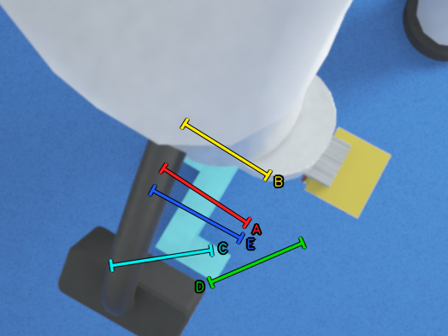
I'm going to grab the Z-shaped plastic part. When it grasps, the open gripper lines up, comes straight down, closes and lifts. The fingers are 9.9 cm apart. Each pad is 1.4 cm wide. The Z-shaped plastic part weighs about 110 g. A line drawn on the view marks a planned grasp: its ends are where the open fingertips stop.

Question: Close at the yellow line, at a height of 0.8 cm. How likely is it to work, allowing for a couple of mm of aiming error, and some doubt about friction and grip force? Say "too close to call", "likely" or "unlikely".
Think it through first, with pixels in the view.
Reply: Open fingertips: (184, 123) and (267, 175)
Way in: clear.
The fingers overlap it by 1.7 cm from their tips.
They meet a corner or a slope.
That's too steep for friction to hold.
Answer: unlikely
